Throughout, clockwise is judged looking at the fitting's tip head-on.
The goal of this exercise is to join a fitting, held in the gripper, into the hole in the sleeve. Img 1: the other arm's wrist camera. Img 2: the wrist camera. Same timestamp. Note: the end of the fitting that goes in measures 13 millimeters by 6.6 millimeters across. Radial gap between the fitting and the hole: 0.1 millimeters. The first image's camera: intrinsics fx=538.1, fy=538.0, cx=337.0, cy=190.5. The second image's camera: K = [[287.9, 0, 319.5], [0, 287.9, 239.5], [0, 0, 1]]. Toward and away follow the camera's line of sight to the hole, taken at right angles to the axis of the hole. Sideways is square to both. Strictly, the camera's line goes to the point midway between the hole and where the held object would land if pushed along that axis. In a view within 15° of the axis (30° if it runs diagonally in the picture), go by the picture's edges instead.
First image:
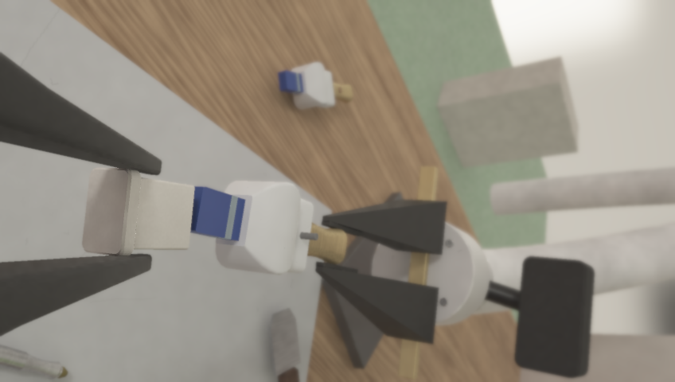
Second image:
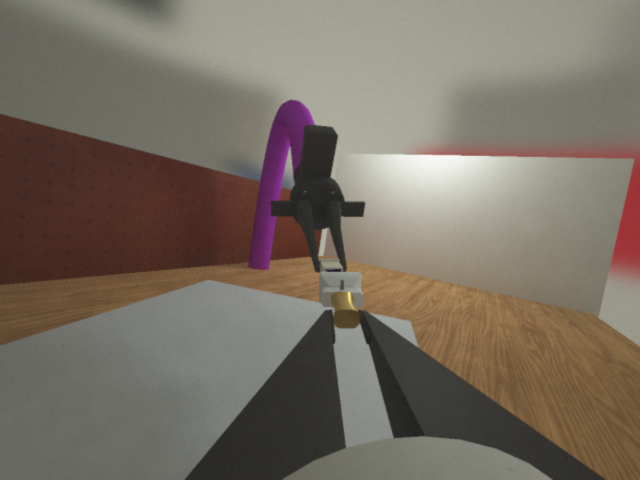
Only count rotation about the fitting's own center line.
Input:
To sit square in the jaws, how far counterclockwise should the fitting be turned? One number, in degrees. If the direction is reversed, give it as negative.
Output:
0
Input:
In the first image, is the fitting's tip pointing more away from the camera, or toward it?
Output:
Toward
